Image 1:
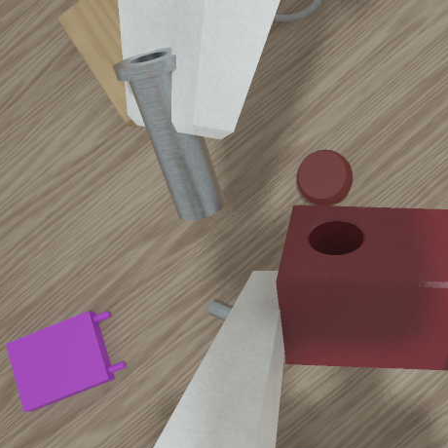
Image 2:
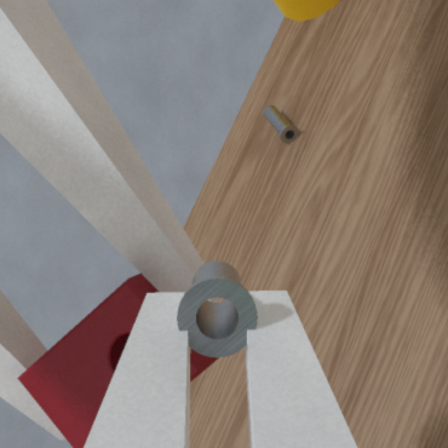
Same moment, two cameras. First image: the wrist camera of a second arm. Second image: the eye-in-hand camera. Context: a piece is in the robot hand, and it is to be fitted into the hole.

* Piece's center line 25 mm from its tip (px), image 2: [217, 314]
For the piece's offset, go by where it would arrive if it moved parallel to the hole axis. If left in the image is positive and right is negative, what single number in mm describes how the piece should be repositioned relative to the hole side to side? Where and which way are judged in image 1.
-23.9 mm
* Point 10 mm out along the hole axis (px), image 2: [113, 372]
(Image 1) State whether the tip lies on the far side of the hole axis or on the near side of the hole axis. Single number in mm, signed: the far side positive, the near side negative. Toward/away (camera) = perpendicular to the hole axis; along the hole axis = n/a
5.3
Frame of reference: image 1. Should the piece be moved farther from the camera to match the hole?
No
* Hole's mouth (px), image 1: [336, 236]
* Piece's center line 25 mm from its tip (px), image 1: [155, 74]
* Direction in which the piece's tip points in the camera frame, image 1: [0.20, 0.85, 0.49]
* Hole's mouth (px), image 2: [133, 359]
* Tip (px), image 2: [216, 285]
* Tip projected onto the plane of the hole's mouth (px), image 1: [206, 232]
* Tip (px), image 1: [202, 209]
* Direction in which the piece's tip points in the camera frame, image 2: [0.01, -0.19, 0.98]
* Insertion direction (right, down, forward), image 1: [0.00, 0.75, 0.67]
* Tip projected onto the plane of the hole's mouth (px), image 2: [225, 280]
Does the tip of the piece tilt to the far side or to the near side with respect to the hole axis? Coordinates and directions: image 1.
Near side
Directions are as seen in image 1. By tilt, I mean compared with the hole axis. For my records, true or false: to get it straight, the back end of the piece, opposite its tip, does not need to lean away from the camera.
True
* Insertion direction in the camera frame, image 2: [0.29, -0.18, 0.94]
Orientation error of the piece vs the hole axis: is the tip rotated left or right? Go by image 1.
Right
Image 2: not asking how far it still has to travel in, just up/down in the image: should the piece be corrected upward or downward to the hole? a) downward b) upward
a
